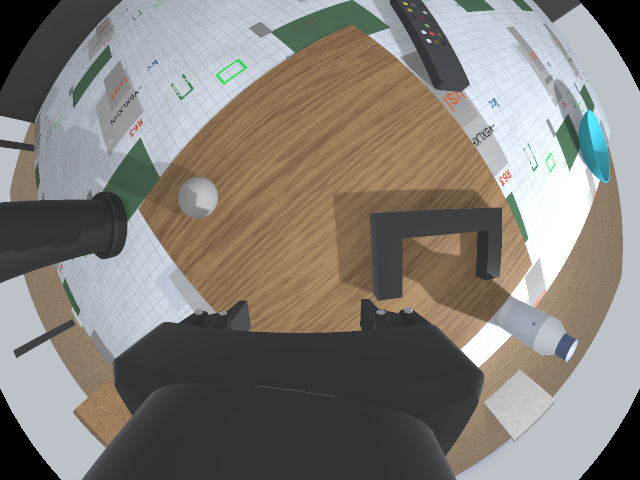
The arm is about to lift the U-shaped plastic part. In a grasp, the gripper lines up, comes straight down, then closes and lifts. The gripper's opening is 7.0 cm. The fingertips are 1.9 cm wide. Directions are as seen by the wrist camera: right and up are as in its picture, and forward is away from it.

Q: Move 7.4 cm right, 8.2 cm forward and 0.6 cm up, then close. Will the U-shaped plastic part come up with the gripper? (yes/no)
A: yes

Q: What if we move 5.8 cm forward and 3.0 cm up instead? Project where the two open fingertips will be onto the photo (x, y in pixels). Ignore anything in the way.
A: (268, 260) and (349, 258)

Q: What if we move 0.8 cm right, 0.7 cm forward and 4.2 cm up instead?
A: (261, 247) and (372, 244)
